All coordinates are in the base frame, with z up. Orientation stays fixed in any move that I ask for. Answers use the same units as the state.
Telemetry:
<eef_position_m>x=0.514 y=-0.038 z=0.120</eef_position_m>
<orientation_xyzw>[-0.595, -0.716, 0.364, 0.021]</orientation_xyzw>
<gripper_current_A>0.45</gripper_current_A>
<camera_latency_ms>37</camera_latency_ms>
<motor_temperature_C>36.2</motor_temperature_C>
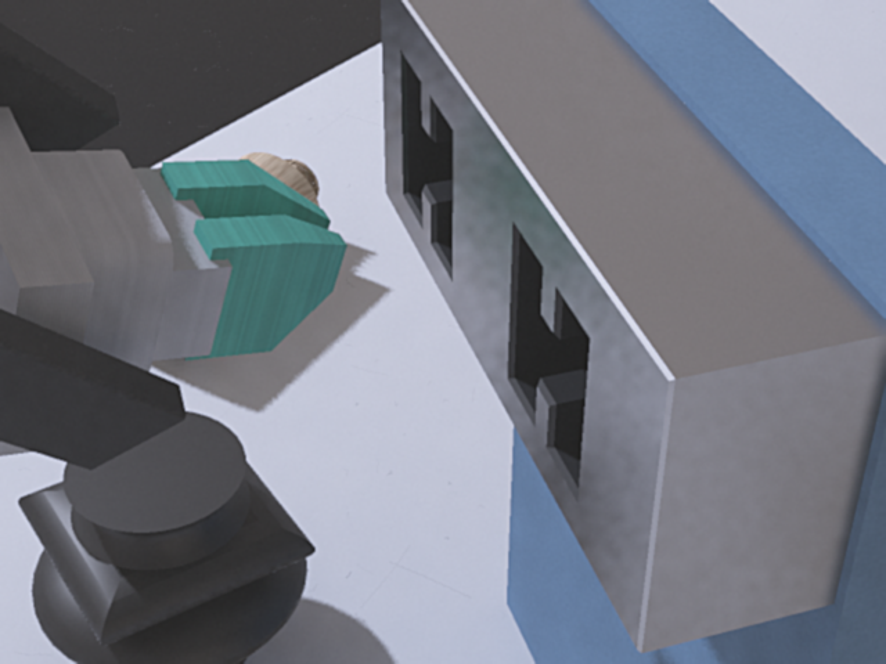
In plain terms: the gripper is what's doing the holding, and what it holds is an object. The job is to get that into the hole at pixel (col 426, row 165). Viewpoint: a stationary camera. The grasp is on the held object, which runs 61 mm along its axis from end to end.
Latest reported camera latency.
37 ms

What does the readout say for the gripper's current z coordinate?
0.120 m
